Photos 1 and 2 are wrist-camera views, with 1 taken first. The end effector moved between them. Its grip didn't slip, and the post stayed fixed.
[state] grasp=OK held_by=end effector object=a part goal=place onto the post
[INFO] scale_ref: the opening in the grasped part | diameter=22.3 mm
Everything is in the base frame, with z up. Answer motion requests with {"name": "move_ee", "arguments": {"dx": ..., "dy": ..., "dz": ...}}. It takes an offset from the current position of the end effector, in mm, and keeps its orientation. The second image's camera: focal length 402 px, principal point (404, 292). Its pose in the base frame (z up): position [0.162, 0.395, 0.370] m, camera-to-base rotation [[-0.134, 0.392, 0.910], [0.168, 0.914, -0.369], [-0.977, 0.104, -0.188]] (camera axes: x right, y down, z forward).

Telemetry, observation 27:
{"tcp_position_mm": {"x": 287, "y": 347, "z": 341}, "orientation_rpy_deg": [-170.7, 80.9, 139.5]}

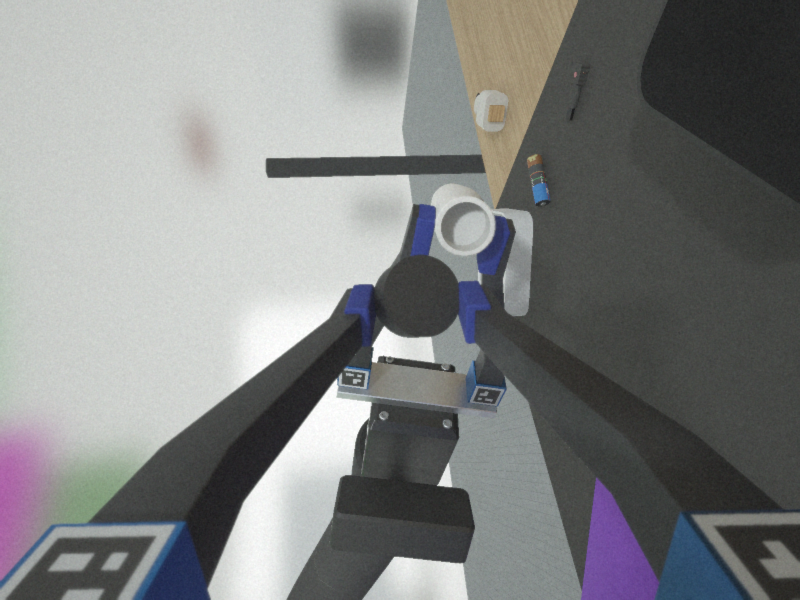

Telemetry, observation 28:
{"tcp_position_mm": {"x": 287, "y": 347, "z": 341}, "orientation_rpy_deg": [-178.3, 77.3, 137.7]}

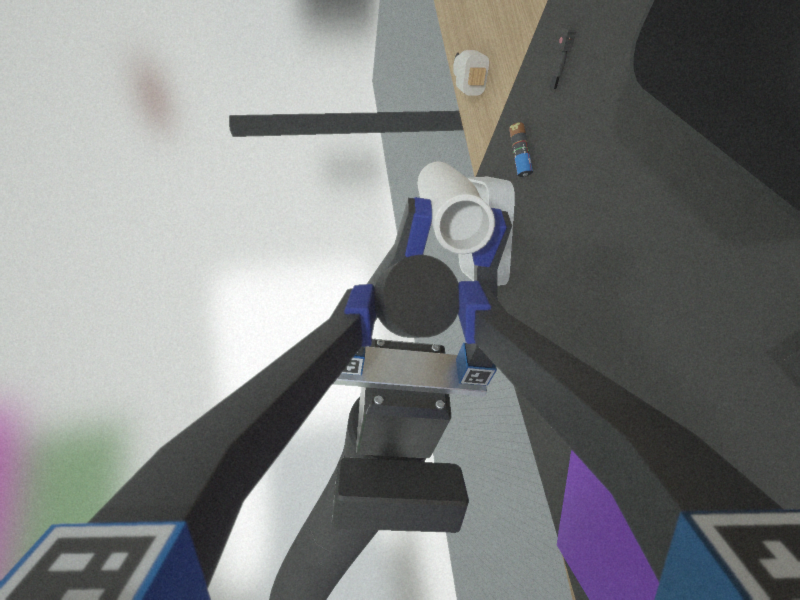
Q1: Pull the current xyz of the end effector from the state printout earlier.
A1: {"x": 287, "y": 347, "z": 341}
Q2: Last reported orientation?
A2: [-178.3, 77.3, 137.7]
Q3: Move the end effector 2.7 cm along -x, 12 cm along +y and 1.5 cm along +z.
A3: {"name": "move_ee", "arguments": {"dx": -27, "dy": 120, "dz": 15}}
